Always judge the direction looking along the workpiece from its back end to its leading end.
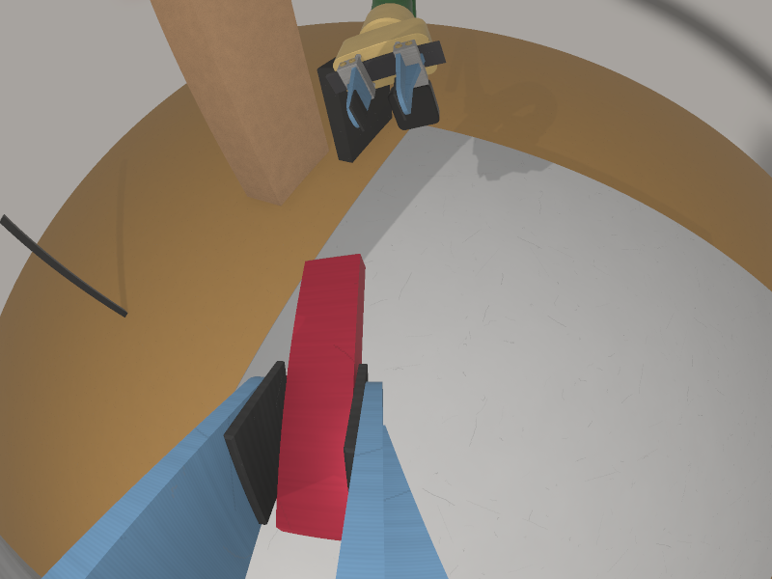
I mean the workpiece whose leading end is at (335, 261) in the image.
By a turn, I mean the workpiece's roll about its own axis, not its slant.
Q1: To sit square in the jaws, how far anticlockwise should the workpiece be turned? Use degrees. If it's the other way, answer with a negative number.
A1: -11
